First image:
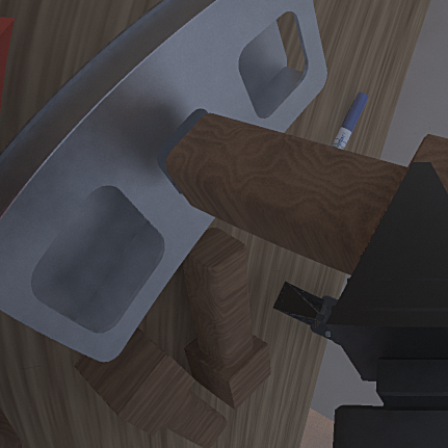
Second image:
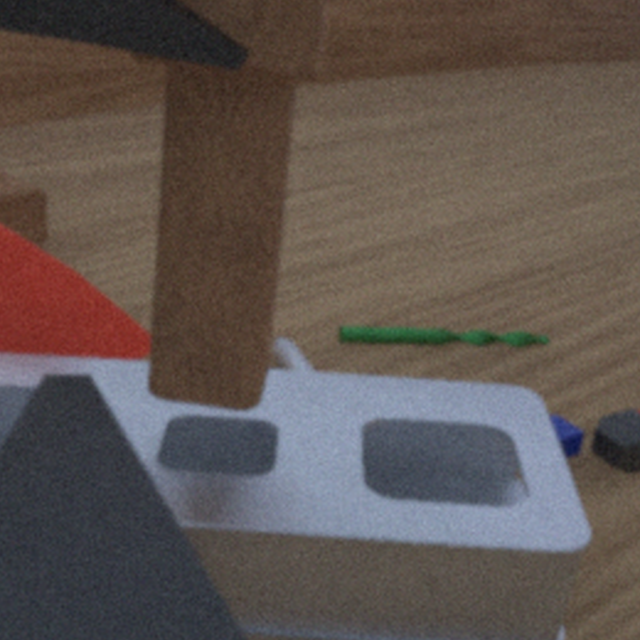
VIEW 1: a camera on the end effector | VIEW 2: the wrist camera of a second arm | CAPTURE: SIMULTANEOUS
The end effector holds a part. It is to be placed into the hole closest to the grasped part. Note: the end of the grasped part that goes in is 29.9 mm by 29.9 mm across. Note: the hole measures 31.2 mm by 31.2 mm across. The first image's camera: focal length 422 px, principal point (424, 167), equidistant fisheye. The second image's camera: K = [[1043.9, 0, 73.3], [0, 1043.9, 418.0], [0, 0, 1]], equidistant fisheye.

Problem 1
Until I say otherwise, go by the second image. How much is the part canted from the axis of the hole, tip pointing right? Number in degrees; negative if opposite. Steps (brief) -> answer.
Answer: Tip at (208, 385)
50 mm back along its center line: (224, 202)
If it were straight, that would be at (211, 204)
The difference has a component of 13.2 px right
At about 4.0 px/mm, that's 13.2 / 4.0 = 3.3 mm
Its rear end leans asin(3.3 / 50) = 4° that way, so its tip points left
Answer: -4
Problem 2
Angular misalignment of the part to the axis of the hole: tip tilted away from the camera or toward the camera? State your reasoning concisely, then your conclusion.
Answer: If it were straight, the part would be seen about 64° from end-on
It's seen about 67° from end-on
Its rear end leans 67 - 64 = 3° away from the camera, so its tip points toward the camera
Answer: Toward
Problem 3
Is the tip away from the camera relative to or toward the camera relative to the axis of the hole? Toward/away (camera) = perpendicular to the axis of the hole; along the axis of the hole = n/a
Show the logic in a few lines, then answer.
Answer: The second image: tip at (208, 385), hole at (219, 443)
The first image: tip at (201, 160), hole at (192, 153)
Let g be the gap along the axis, d the offset away from the second image's camera, and s the offset to the right in the second image
s ≈ -3.2 mm
In the second image it looks 15.6 mm out along the axis: 0.87 g + 0.49 d = 15.6
In the first image it looks 4.2 mm out along the axis: 0.7 g - 0.68 d + 0.21 s = 4.2
Solving: g = 13.9 mm, d = 7.1 mm
Answer: Away
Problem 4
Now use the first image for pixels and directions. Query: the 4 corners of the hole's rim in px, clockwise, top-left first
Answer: (202, 101), (228, 150), (185, 201), (151, 156)
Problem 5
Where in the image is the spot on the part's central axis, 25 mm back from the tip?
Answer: (246, 177)
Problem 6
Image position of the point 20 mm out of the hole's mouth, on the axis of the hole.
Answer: (223, 169)
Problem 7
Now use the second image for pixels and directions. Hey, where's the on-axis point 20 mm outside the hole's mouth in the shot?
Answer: (221, 376)
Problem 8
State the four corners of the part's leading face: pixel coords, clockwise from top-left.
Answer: (167, 359), (264, 373), (254, 413), (148, 398)
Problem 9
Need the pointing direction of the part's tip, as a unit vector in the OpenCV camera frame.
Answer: [-0.03, 0.90, 0.43]
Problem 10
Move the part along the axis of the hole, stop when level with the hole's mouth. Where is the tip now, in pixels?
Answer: (207, 430)
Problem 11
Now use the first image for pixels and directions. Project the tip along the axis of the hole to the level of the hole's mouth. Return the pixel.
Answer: (180, 149)
